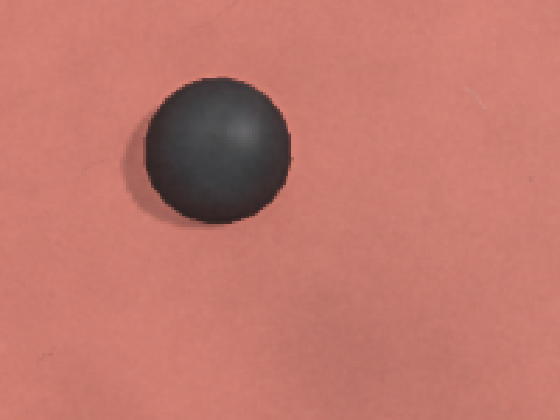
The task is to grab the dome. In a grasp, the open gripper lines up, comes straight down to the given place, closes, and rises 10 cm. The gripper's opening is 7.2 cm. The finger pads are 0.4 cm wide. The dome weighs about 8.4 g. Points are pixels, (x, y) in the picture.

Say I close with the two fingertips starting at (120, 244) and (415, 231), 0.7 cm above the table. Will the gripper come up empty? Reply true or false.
true
